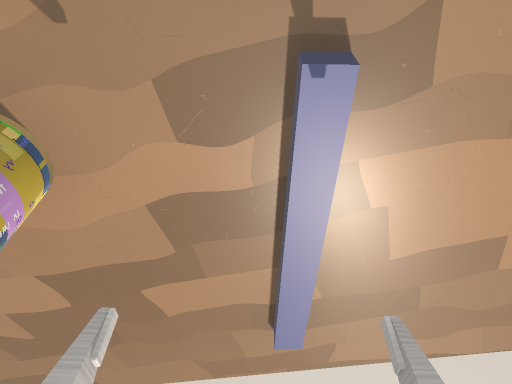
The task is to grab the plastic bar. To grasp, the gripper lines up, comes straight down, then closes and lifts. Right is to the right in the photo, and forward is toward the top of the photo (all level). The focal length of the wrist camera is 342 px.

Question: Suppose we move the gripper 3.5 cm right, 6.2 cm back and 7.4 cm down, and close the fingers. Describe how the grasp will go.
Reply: The fingers miss it, and close on air.

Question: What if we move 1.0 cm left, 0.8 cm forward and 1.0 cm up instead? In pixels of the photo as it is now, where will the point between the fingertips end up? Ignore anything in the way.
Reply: (219, 328)

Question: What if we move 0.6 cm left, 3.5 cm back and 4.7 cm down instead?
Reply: (241, 273)

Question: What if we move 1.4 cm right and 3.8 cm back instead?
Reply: (281, 363)

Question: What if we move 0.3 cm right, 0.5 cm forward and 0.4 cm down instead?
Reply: (256, 298)
